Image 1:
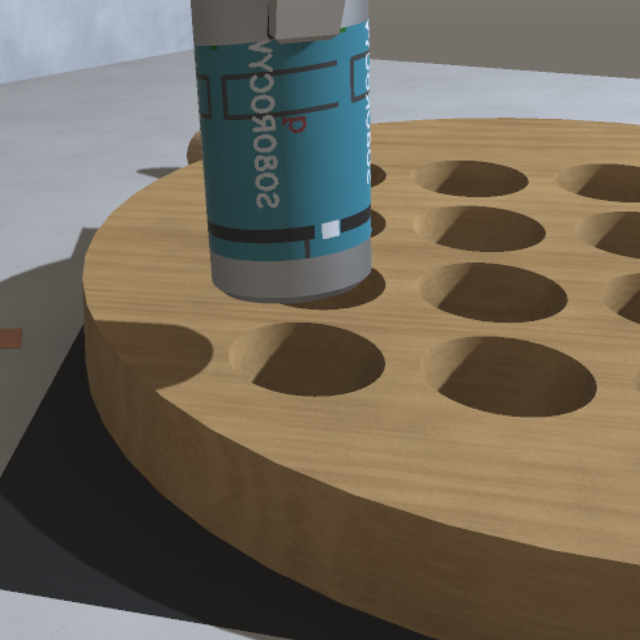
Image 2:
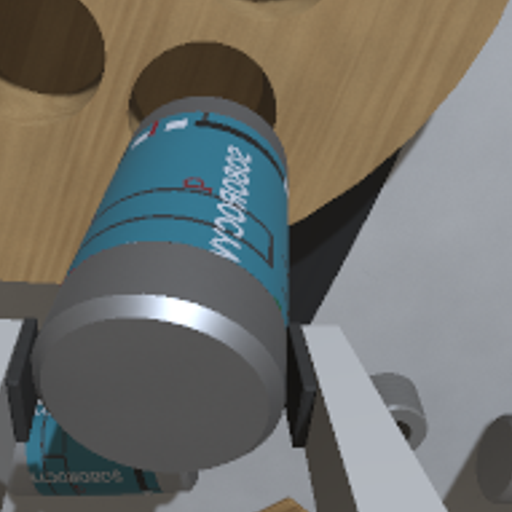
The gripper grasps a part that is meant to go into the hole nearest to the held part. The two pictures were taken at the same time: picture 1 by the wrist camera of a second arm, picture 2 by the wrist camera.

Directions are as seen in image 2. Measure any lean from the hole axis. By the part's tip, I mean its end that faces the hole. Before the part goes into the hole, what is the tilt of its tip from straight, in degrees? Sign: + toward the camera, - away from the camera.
+3.1°
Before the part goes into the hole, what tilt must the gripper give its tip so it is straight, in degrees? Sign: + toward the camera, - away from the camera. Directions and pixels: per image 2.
-3.1°
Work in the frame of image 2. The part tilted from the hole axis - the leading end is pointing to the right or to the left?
Right
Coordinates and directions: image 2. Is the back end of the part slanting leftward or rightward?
It slants leftward.
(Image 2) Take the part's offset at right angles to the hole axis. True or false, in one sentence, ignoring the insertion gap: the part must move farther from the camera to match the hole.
False, it must not move farther from the camera.
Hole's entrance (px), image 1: (305, 357)
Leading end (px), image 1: (290, 281)
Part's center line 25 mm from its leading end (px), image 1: (285, 172)
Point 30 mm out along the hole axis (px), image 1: (316, 240)
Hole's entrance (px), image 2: (202, 114)
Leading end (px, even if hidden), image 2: (206, 168)
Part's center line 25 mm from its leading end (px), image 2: (192, 231)
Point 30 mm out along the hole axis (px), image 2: (208, 163)
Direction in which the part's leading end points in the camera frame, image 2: [0.13, -0.39, 0.91]
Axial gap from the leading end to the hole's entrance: 21 mm
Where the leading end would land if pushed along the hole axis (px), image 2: (202, 134)
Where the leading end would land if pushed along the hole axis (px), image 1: (283, 359)
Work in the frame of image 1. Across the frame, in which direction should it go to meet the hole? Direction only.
right
